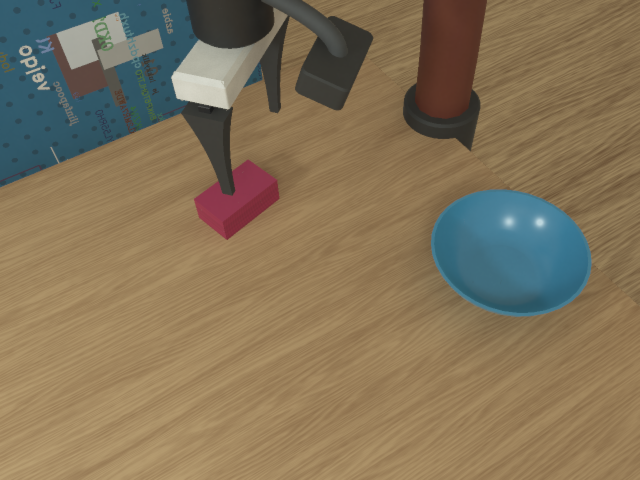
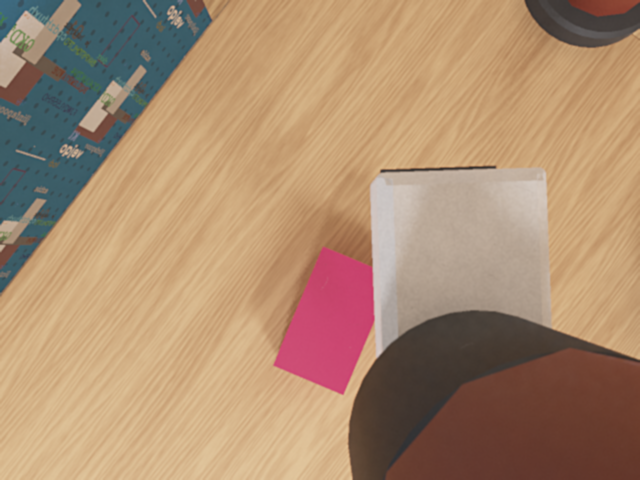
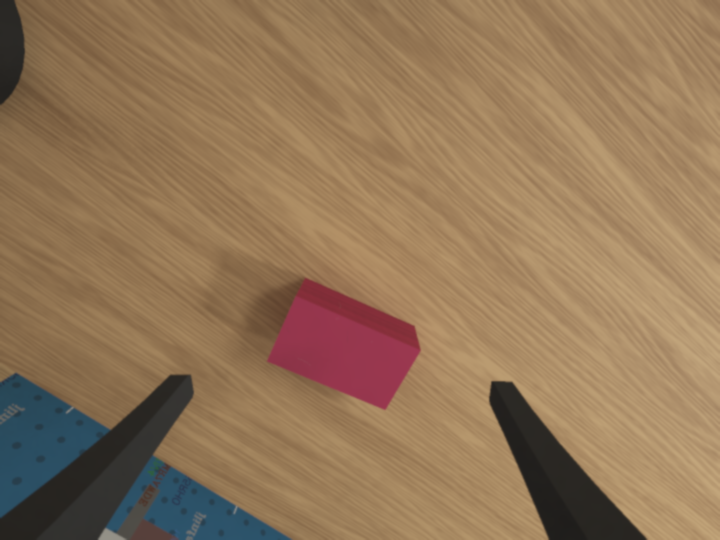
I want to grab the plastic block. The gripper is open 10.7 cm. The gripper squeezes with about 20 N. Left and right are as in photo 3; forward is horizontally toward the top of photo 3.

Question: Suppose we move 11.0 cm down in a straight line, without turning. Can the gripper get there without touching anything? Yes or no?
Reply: No
